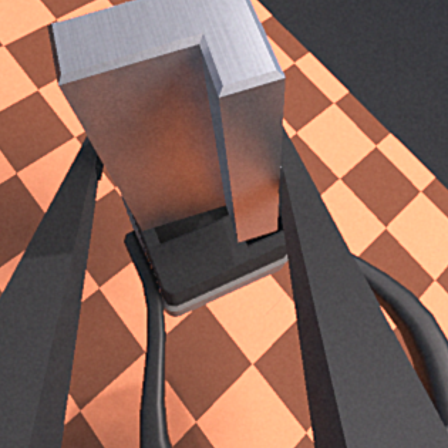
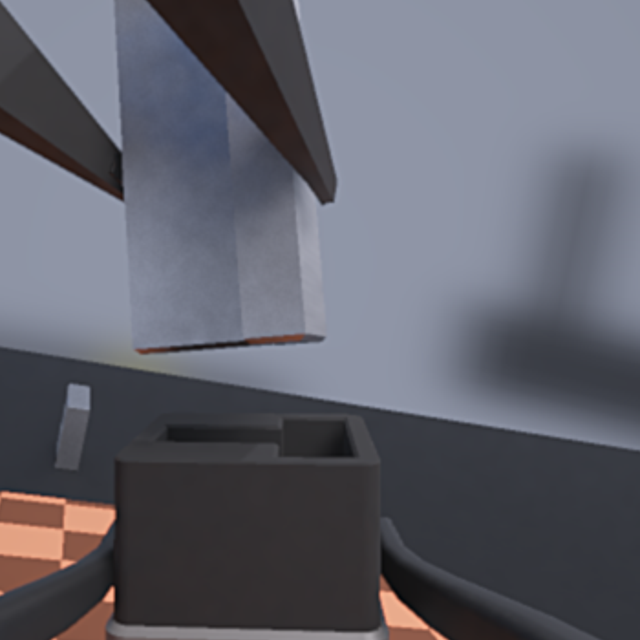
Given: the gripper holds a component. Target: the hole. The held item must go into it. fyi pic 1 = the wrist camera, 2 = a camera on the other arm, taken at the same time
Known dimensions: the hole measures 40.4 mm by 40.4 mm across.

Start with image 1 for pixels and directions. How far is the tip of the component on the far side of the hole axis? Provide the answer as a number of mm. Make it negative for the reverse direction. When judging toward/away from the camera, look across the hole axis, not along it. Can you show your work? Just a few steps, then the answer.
Image 1: leading end at (197, 192), hole at (206, 196)
Image 2: leading end at (229, 348), hole at (253, 433)
Let g be the gap along the axis, d the offset away from image 1's camera, and s the offset to the right in image 1
s ≈ -3.1 mm
In image 1 it looks 0.9 mm out along the axis: 0.3 g + 0.95 d + 0.02 s = 0.9
In image 2 it looks 17.6 mm out along the axis: 0.98 g + 0.17 d - 0.1 s = 17.6
Solving: g = 18.5 mm, d = -4.8 mm
Final answer: -4.8
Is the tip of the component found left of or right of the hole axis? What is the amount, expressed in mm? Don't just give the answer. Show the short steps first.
Leading end at (197, 192), hole at (206, 196)
Gap along the axis ≈ 18.4 mm
Pushed straight in, it lands at (196, 209)
Its miss has a component of 9.1 px left
Scale that way ≈ 2.98 px/mm
Offset = 9.1 / 2.98 = 3.1 mm
Final answer: 3.1 mm left
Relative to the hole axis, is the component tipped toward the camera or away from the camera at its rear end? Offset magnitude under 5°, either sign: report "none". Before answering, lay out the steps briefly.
Leading end at (197, 192)
50 mm back along its center line: (175, 113)
If it were straight, that would be at (200, 124)
The difference has a component of 9.9 px away from the camera
At about 3.95 px/mm, that's 9.9 / 3.95 = 2.5 mm
Its rear end leans asin(2.5 / 50) = 3° that way, so its leading end points toward the camera
Final answer: none
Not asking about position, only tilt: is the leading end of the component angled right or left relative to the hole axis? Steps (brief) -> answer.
Leading end at (197, 192)
50 mm back along its center line: (175, 113)
If it were straight, that would be at (200, 124)
The difference has a component of 25.8 px left
At about 4.34 px/mm, that's 25.8 / 4.34 = 5.9 mm
Its rear end leans asin(5.9 / 50) = 7° that way, so its leading end points right
Final answer: Right
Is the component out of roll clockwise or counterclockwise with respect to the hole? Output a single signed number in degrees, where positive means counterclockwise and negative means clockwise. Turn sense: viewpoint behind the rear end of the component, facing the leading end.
-7
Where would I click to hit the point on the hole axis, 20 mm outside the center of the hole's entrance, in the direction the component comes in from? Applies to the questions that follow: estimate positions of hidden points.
(208, 176)
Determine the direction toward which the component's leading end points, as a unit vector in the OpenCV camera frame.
[0.11, 0.53, 0.84]
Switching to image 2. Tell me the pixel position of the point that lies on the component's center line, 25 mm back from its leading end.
(221, 230)
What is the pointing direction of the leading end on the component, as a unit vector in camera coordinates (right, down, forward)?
[0.07, 0.99, -0.12]
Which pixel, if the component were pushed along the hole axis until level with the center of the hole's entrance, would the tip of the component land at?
(229, 436)
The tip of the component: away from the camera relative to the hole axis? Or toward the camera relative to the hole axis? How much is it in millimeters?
2.3 mm toward
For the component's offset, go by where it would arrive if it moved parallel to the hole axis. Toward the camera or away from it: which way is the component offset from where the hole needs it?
Toward
